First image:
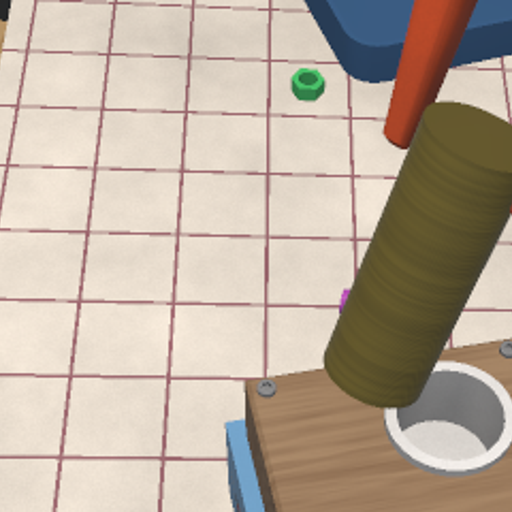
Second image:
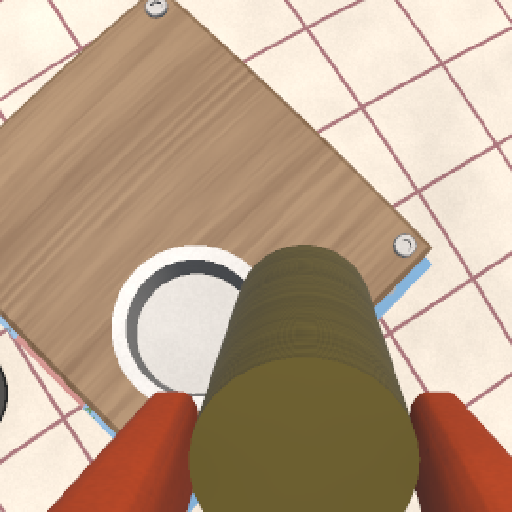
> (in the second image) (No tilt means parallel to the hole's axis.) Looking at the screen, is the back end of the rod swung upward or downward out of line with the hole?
downward
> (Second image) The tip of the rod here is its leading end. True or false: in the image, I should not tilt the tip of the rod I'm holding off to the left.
False
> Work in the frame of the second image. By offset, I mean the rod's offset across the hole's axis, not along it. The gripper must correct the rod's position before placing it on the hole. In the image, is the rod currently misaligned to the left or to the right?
To the right
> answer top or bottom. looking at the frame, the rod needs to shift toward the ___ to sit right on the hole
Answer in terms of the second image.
bottom
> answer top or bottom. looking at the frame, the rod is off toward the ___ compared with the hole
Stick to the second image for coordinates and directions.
top
